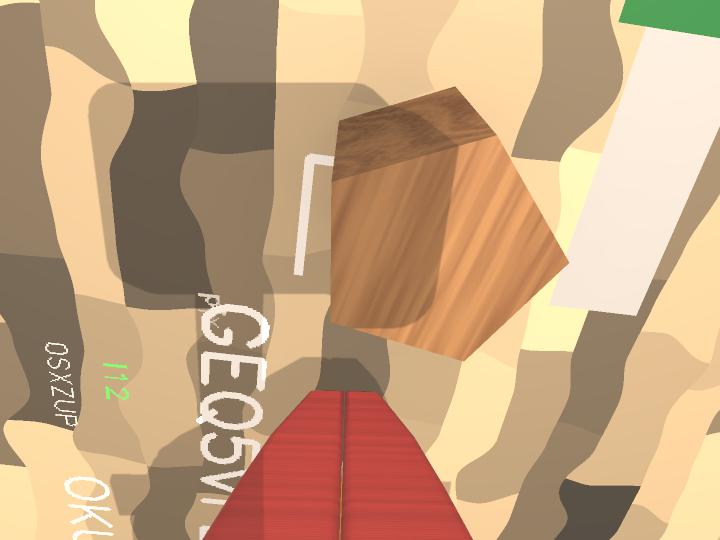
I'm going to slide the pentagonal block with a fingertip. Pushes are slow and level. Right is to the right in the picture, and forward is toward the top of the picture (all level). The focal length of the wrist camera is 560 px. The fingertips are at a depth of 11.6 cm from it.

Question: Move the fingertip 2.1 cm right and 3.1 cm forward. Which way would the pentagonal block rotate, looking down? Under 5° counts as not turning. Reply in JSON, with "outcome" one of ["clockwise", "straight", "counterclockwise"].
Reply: {"outcome": "counterclockwise"}

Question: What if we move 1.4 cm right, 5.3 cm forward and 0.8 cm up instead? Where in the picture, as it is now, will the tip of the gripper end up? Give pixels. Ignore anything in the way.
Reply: [431, 172]
